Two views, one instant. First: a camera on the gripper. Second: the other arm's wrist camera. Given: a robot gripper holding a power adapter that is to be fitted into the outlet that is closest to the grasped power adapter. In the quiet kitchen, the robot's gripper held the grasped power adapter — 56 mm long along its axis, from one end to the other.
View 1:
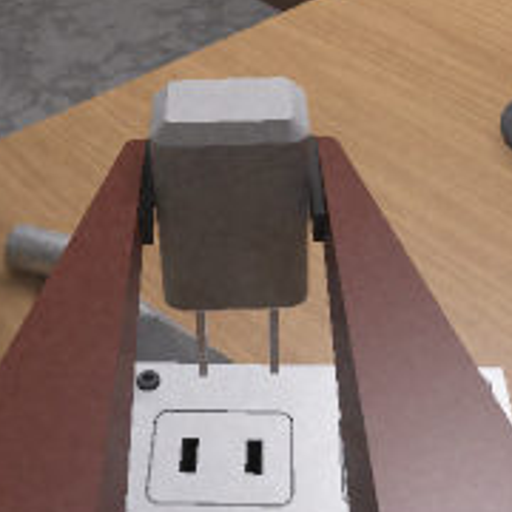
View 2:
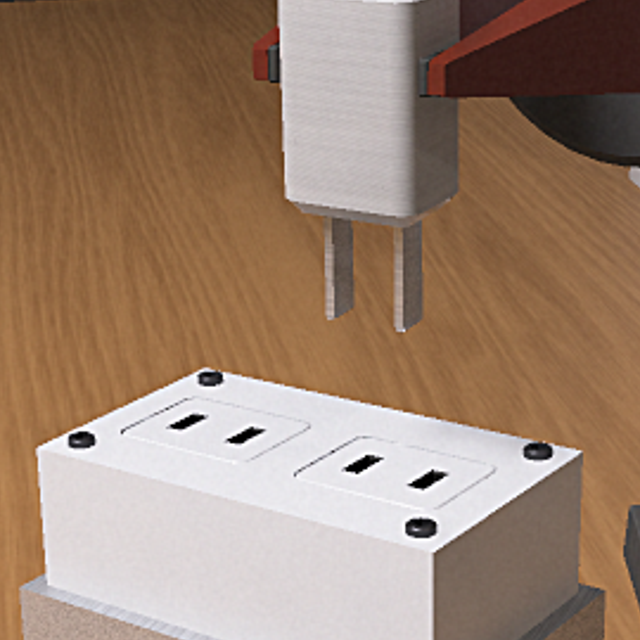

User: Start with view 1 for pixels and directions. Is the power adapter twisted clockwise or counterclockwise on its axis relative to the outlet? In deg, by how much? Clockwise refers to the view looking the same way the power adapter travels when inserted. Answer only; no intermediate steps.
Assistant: counterclockwise, 3°
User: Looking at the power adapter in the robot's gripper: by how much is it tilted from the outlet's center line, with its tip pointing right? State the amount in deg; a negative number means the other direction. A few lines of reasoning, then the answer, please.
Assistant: Tip at x=239, y=364
50 mm back along its center line: x=230, y=131
If it were straight, that would be at x=234, y=139
The difference has a component of 3.9 px left
At about 6.43 px/mm, that's 3.9 / 6.43 = 0.6 mm
Its top leans asin(0.6 / 50) = 1° that way, so its tip points right
So: 1
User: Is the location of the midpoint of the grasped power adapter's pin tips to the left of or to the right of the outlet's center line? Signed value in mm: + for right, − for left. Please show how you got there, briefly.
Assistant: Tip at x=239, y=364, outlet at x=221, y=456
Gap along the axis ≈ 25.6 mm
Pushed straight in, it lands at x=241, y=456
Its miss has a component of 19.4 px right
Scale that way ≈ 5.14 px/mm
Offset = 19.4 / 5.14 = 3.8 mm
So: 3.8
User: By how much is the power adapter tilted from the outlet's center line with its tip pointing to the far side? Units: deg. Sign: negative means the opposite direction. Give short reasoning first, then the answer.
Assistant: Tip at x=239, y=364
50 mm back along its center line: x=230, y=131
If it were straight, that would be at x=234, y=139
The difference has a component of 8.1 px to the far side
At about 3.7 px/mm, that's 8.1 / 3.7 = 2.2 mm
Its top leans asin(2.2 / 50) = 3° that way, so its tip points to the near side
So: -3
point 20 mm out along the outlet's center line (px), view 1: x=219, y=385
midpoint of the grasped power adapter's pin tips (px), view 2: x=374, y=320
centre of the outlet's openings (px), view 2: x=395, y=471
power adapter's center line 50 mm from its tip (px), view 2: x=368, y=8
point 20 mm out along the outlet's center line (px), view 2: x=394, y=357
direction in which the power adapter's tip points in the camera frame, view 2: [0.05, 0.91, 0.42]
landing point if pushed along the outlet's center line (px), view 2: x=375, y=467
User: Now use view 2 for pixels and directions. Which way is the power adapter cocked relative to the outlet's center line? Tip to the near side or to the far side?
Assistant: far side
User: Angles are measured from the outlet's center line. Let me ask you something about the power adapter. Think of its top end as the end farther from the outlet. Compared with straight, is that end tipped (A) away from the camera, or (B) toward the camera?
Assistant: B
